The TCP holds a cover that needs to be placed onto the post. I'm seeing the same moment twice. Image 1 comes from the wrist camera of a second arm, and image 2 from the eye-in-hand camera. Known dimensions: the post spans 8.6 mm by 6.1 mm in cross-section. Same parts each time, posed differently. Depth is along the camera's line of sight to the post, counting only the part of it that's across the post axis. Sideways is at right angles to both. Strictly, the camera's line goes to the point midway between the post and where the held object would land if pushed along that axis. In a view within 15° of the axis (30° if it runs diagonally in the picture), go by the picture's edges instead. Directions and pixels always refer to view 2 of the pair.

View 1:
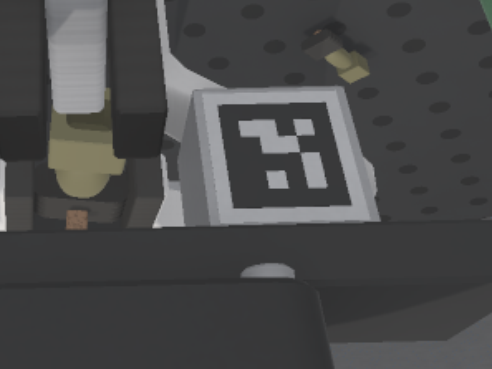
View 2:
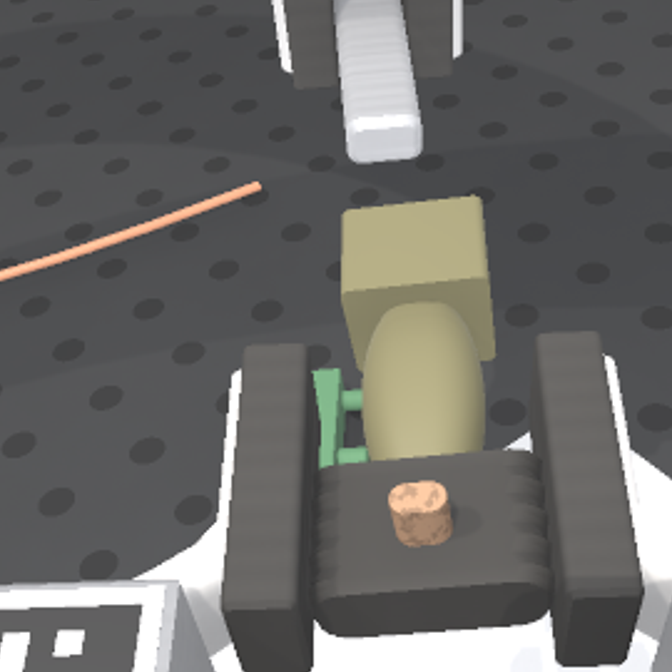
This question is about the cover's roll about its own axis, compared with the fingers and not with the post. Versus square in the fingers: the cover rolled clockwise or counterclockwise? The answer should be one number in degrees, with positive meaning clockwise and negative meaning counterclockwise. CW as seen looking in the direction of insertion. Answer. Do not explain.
-5

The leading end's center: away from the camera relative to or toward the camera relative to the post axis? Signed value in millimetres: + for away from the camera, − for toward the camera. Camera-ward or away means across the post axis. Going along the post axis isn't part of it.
4.3

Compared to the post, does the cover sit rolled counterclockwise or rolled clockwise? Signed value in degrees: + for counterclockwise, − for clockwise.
5
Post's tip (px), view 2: (384, 144)

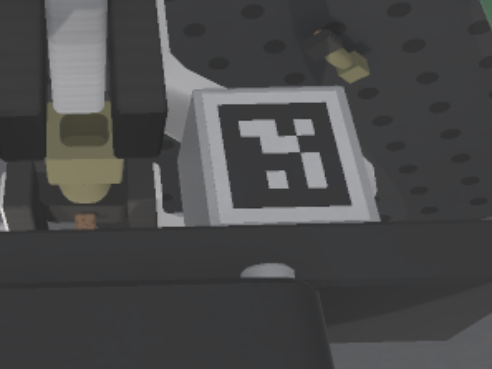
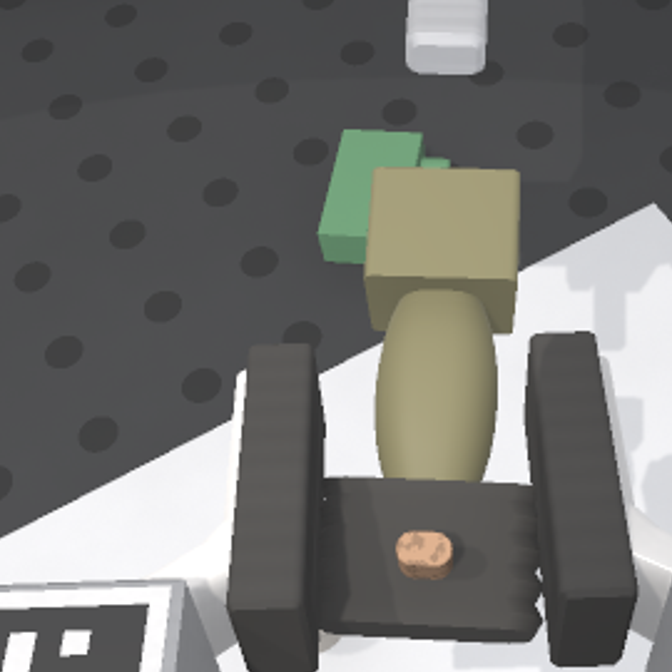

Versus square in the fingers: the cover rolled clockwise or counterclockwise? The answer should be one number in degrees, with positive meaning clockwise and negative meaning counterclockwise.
-1

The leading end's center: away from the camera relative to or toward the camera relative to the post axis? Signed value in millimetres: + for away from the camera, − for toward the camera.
2.7

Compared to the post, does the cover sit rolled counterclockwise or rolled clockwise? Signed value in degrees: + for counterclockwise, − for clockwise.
1
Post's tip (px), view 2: (445, 60)

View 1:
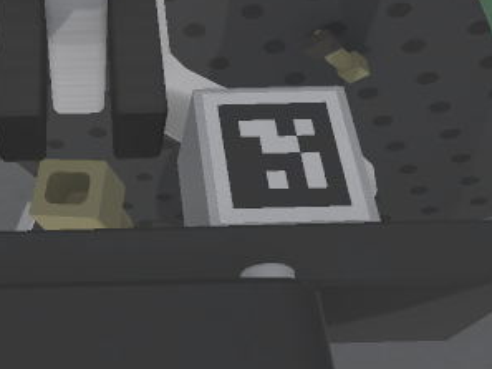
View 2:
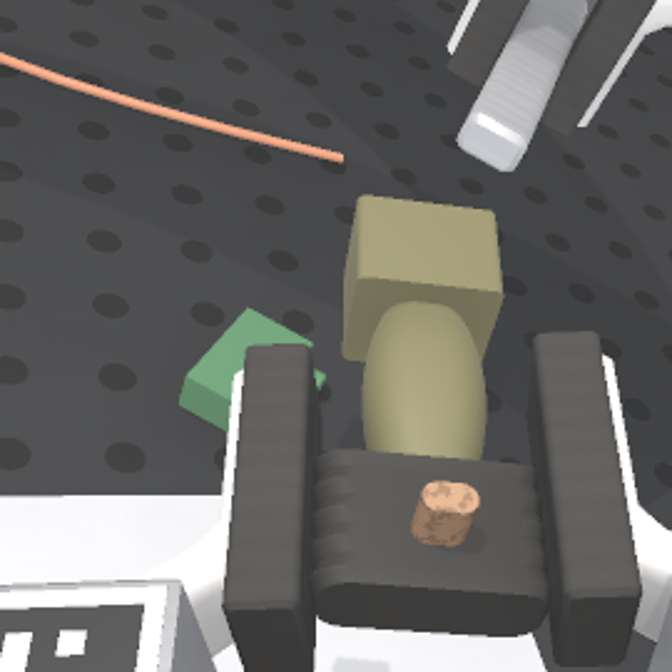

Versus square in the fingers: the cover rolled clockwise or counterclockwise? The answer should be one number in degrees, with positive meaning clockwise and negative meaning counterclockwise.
12

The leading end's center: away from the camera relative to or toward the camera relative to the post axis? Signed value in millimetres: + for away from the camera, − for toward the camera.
-3.5

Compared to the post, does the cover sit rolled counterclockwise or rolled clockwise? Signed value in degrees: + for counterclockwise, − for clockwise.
12
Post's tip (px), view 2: (489, 146)

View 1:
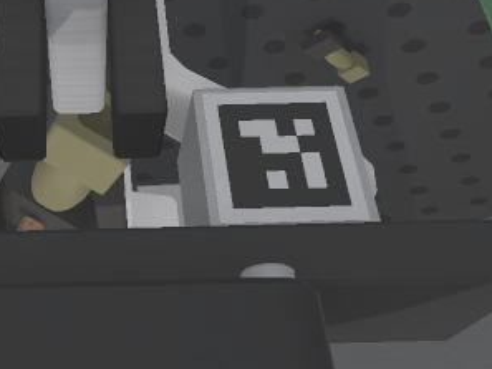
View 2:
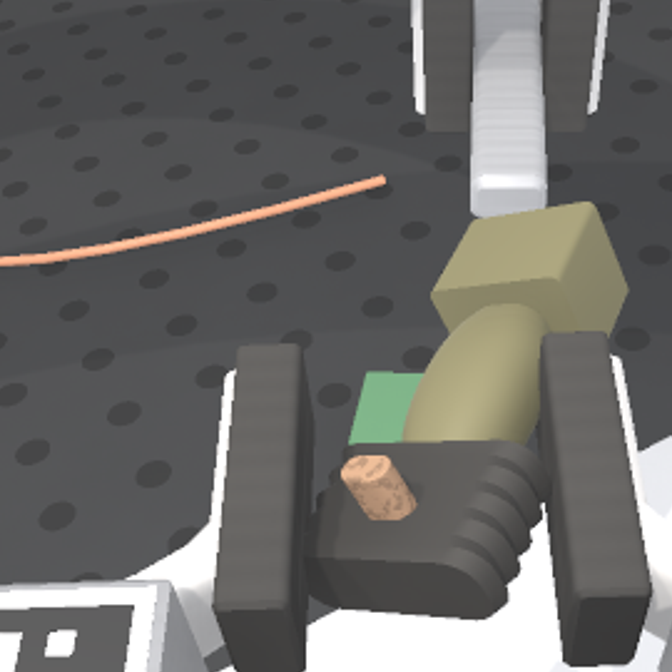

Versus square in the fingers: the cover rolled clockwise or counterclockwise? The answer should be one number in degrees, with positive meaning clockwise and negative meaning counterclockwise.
-25

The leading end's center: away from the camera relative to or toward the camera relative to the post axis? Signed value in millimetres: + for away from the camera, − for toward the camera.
0.8

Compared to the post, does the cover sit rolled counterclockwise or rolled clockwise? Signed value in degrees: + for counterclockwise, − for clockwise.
25
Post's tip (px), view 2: (508, 202)

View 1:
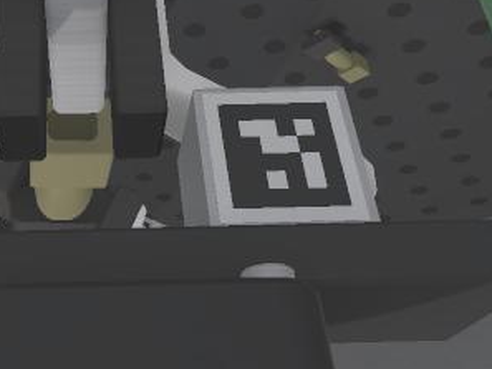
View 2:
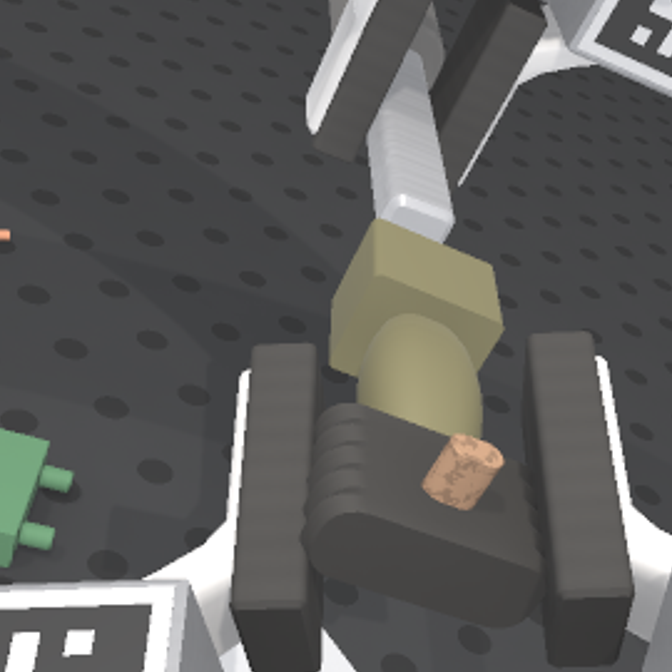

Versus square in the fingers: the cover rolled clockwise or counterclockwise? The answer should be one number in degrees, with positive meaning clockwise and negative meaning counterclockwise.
28

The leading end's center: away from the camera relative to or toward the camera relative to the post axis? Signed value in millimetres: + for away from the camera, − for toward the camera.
0.2

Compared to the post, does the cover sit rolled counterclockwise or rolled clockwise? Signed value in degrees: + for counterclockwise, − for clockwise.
-1
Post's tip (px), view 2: (416, 227)
